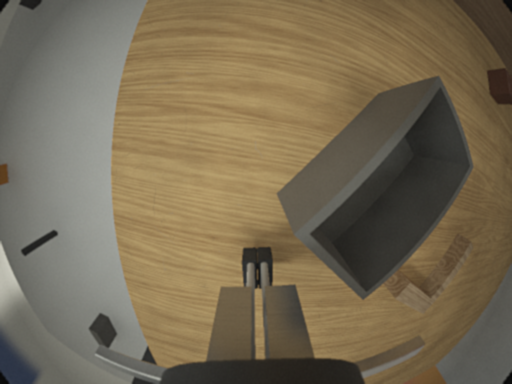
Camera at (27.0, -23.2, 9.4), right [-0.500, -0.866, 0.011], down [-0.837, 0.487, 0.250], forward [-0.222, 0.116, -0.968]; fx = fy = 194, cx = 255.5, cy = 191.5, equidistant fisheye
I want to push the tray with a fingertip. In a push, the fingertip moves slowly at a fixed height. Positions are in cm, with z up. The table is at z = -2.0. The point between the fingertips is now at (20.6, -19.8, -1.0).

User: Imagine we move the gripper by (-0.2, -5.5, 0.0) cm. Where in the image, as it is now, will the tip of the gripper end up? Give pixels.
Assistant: (336, 222)

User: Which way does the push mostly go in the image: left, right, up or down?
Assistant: right

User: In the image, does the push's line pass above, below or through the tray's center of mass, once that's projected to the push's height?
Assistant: Below it

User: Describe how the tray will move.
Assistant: It slides, and turns counterclockwise by about 10° (seen from above).
